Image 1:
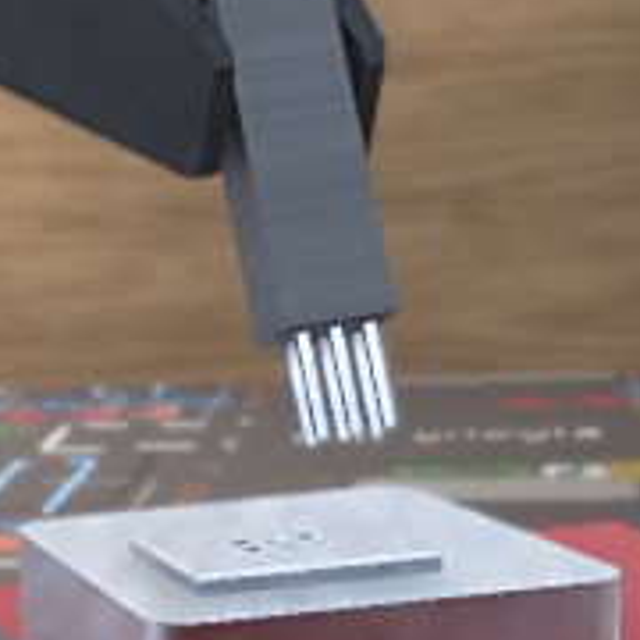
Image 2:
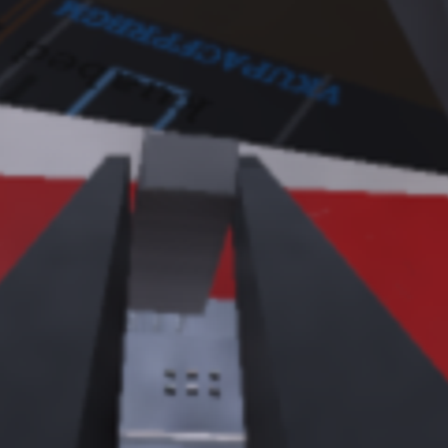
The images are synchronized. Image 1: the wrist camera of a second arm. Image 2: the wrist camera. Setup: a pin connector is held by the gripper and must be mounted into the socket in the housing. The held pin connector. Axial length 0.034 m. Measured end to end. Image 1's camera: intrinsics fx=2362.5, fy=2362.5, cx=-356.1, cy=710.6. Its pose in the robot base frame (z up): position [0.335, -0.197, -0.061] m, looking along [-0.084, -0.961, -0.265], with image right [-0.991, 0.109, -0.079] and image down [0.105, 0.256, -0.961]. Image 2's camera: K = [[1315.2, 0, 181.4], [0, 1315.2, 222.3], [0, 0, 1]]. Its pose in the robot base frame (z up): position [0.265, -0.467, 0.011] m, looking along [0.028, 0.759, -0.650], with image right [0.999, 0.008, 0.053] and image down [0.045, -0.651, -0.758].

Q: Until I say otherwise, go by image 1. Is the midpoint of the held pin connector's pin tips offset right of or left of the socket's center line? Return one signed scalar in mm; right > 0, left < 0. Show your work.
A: Leading end at x=348, y=436, socket at x=280, y=542
Gap along the axis ≈ 7.9 mm
Pushed straight in, it lands at x=348, y=542
Its miss has a component of 68.5 px right
Scale that way ≈ 13.92 px/mm
Offset = 68.5 / 13.92 = 4.9 mm
So: +4.9

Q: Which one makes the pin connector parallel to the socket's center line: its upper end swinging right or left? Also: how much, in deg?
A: right, 11°

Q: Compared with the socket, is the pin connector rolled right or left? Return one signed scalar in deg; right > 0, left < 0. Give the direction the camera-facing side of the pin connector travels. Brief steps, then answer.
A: Across its leading end, its midline runs from x=310, y=442 to x=387, y=429
Matched to the socket, that would run from x=310, y=442 to x=387, y=429
So it's rolled about 0°
So: 0

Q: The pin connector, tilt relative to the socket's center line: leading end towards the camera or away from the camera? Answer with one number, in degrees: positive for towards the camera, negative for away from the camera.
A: +19
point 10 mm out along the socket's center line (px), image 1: x=279, y=410
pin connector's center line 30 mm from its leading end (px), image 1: x=267, y=46
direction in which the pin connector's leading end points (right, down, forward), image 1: [0.17, 0.98, -0.09]
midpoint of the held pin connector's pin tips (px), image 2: x=156, y=317
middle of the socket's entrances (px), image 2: x=192, y=382
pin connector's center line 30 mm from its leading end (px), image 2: x=186, y=184
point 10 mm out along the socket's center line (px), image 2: x=197, y=320
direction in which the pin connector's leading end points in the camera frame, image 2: [-0.11, 0.47, 0.88]
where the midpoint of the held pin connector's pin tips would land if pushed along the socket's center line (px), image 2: x=153, y=367

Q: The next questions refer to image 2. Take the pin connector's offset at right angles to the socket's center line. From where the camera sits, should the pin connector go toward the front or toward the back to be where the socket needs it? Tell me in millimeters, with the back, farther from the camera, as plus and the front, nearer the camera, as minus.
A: -2.0 mm

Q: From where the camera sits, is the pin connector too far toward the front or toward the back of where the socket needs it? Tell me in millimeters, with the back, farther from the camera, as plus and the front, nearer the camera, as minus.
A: +2.0 mm
